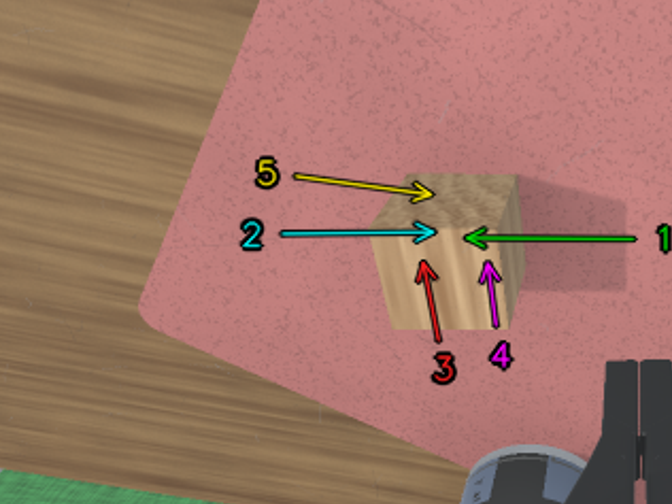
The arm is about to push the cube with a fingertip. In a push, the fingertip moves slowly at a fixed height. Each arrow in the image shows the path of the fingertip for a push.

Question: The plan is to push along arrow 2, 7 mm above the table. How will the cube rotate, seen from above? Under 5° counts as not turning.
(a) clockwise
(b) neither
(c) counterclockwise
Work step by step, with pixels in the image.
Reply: The push goes from (282, 233) to (433, 232).
In the image, it goes mostly right.
The center of mass is at (456, 249). Projected to the push's height, it's at (464, 231).
The push's line passes through the center of mass.
Pushing right, through the center of mass, slides it with almost no turn.
Answer: b
